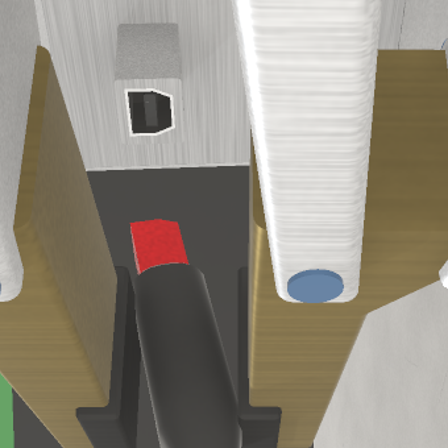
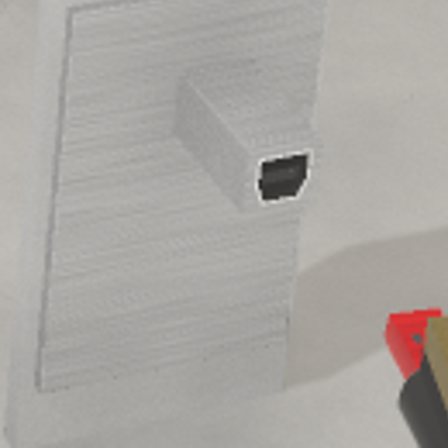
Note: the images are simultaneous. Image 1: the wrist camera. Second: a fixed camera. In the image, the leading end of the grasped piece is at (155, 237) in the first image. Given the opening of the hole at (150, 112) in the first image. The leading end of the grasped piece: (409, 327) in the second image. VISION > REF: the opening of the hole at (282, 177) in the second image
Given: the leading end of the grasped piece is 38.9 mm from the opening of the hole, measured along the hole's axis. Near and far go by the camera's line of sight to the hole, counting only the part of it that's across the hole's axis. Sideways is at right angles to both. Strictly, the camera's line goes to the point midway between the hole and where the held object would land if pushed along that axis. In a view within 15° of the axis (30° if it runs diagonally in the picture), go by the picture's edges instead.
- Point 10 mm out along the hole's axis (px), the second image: (314, 213)
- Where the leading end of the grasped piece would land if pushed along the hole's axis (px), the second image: (282, 181)

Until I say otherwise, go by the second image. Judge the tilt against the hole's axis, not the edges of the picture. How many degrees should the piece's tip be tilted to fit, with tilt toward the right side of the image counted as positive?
-11°

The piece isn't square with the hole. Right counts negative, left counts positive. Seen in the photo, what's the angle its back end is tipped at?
11°
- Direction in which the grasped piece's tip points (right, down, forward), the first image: [-0.24, -0.81, 0.54]
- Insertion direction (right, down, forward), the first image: [-0.10, -0.75, 0.65]

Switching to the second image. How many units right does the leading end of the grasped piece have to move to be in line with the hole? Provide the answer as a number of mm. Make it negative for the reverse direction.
0

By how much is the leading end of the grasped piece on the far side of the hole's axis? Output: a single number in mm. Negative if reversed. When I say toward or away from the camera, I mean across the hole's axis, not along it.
1

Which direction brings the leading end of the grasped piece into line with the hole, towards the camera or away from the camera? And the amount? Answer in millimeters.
Towards, 1 mm
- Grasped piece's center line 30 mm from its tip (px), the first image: (191, 390)
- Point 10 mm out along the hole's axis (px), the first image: (150, 140)
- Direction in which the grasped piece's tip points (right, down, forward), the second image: [-0.23, -0.55, 0.80]
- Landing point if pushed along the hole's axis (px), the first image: (154, 112)
